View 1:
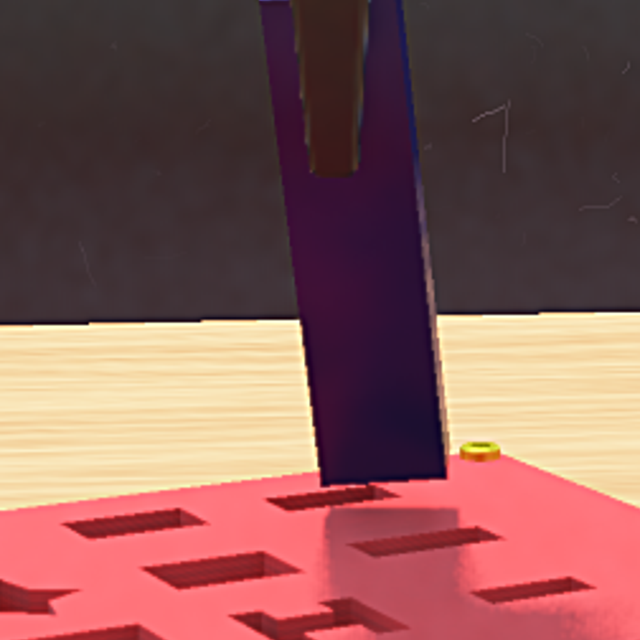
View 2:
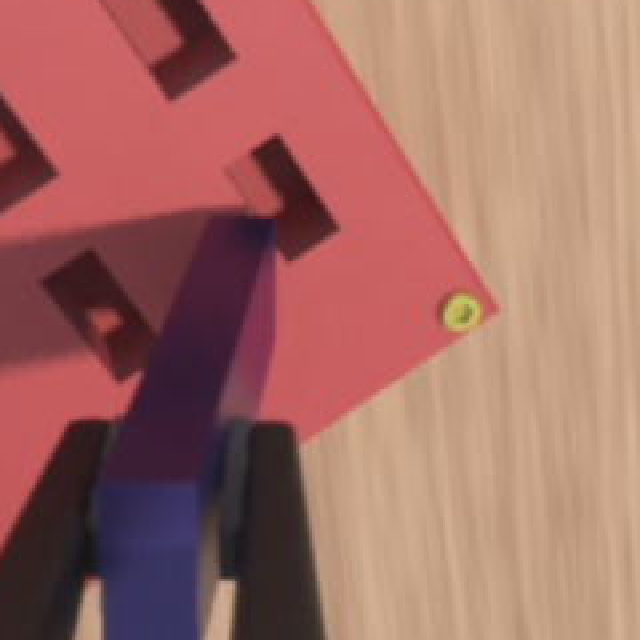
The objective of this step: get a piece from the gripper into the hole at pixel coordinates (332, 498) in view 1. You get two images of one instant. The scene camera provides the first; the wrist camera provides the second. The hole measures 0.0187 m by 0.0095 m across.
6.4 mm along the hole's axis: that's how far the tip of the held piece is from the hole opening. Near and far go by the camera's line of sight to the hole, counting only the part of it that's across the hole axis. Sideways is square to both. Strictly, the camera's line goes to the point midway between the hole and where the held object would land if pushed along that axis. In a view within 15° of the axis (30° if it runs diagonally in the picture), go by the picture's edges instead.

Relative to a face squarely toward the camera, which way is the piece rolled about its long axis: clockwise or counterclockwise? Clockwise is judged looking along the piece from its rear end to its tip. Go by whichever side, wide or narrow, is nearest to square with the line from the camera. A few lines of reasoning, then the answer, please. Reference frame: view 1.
Across its tip, its midline runs from (323, 470) to (449, 462)
Square to the camera, that would run from (323, 474) to (449, 458)
So it's rolled about 7° clockwise
Answer: Clockwise

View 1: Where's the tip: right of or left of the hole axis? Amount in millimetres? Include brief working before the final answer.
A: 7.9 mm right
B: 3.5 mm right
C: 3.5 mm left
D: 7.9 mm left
Tip at (386, 466), hole at (332, 498)
Gap along the axis ≈ 6.4 mm
Pushed straight in, it lands at (386, 509)
Its miss has a component of 54.1 px right
Scale that way ≈ 6.81 px/mm
Offset = 54.1 / 6.81 = 7.9 mm
Answer: A

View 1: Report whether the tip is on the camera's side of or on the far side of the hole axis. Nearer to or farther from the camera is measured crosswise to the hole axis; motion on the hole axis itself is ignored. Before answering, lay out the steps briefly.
View 1: tip at (386, 466), hole at (332, 498)
View 2: tip at (243, 276), hole at (282, 199)
Let g be the gap along the axis, d the offset away from view 1's camera, and s the offset to the right in view 1
s ≈ 7.9 mm
In view 1 it looks 4.4 mm out along the axis: 0.97 g + 0.23 d = 4.4
In view 2 it looks -10.7 mm across the axis (right is positive): 0.9 d - 0.43 s = -10.7
Solving: g = 6.5 mm, d = -8.1 mm
Answer: Camera's side

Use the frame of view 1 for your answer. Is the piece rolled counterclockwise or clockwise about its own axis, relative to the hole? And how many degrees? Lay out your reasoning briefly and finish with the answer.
Across its tip, its midline runs from (323, 470) to (449, 462)
Matched to the hole, that would run from (329, 487) to (441, 446)
So it's rolled about 31° clockwise
Answer: Clockwise, 31°

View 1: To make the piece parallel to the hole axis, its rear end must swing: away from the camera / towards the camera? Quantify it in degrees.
Away, 18°

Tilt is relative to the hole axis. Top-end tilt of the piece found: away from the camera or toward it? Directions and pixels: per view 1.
The top end is tilted 18° toward the camera.

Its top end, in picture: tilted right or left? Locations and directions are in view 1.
left

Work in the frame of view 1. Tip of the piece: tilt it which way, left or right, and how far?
6° to the left
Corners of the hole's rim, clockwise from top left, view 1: (261, 499), (374, 484), (403, 497), (288, 512)
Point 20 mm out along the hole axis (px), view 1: (331, 364)
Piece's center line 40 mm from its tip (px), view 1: (357, 222)
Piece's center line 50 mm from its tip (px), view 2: (191, 438)
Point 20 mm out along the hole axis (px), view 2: (317, 254)
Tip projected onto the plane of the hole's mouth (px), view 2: (234, 259)
